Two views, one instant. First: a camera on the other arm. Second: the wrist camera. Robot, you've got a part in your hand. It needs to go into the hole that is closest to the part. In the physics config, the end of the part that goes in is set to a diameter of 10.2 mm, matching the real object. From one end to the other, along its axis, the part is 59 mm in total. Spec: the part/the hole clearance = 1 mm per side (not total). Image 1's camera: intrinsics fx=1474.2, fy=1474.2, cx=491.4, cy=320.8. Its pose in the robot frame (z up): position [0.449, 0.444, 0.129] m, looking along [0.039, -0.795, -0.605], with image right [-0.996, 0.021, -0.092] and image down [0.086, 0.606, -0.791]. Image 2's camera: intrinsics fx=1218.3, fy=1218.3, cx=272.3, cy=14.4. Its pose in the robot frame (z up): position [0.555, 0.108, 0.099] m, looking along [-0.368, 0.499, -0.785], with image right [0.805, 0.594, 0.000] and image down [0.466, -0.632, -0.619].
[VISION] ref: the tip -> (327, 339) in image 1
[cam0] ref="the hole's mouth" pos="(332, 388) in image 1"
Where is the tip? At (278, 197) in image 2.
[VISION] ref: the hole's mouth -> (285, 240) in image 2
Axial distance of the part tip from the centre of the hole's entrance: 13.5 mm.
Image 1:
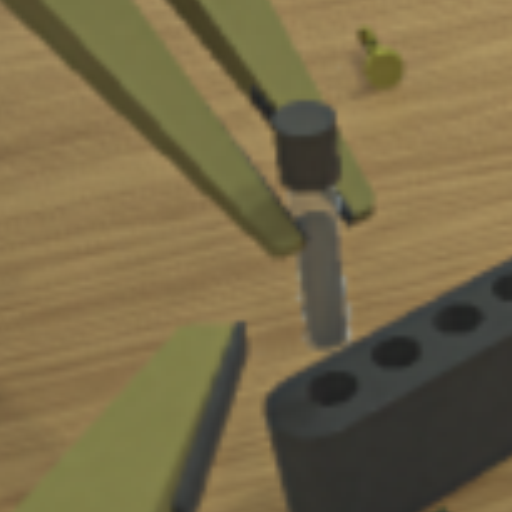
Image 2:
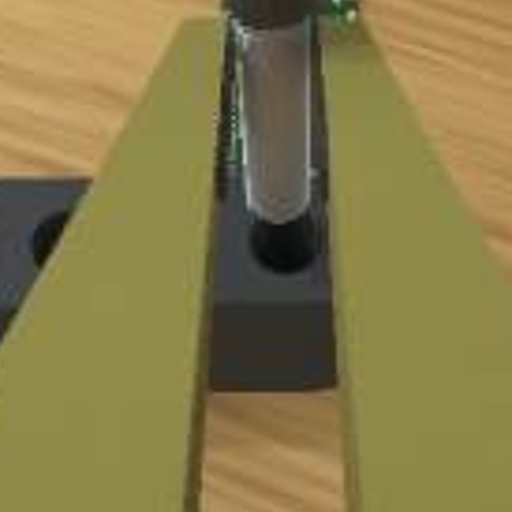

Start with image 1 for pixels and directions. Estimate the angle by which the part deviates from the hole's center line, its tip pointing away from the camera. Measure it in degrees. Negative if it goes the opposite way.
+5

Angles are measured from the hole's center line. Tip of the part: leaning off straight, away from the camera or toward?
Away

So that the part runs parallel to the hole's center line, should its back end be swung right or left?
Left

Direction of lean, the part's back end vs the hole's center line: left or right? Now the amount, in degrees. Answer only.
4° right

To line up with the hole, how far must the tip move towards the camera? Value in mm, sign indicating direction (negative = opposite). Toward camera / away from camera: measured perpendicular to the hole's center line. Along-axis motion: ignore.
+0.3

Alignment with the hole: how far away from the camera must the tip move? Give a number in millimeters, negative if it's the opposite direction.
-0.3
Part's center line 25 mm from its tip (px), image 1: (318, 251)
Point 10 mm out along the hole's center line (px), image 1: (325, 353)
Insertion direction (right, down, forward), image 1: [0.09, 0.79, 0.61]
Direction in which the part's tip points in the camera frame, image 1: [0.01, 0.75, 0.66]
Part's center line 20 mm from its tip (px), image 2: (275, 116)
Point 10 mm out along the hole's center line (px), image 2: (286, 210)
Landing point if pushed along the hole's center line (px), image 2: (278, 238)
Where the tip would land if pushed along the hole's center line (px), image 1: (337, 386)
